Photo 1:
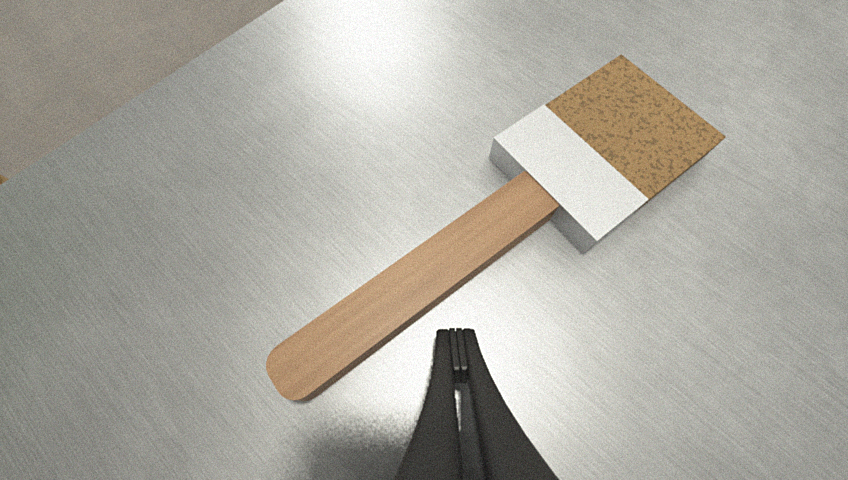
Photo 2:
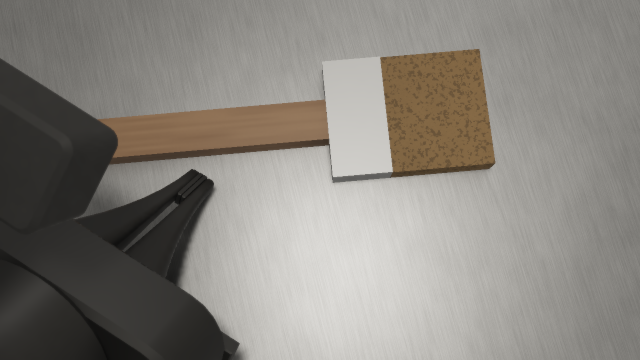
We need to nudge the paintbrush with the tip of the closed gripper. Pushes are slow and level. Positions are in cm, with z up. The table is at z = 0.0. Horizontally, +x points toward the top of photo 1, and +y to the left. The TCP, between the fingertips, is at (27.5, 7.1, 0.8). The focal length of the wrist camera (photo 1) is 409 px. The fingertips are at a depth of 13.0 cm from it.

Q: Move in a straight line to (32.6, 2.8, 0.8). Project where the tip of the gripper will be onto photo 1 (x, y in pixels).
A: (568, 194)

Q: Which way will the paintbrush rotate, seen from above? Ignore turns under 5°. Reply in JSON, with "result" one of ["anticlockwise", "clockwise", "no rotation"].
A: {"result": "no rotation"}

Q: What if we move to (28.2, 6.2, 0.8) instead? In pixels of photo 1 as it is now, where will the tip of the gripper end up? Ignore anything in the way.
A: (481, 311)

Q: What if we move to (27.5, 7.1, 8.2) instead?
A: (488, 251)

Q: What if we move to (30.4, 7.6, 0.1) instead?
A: (437, 257)
